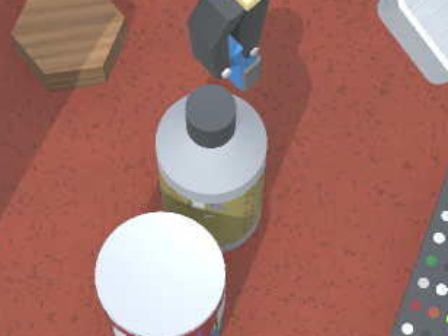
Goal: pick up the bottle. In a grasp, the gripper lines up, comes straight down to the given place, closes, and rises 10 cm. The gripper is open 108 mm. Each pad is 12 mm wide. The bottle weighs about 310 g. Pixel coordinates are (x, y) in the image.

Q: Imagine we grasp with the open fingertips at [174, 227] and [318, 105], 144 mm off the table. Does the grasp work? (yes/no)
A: no
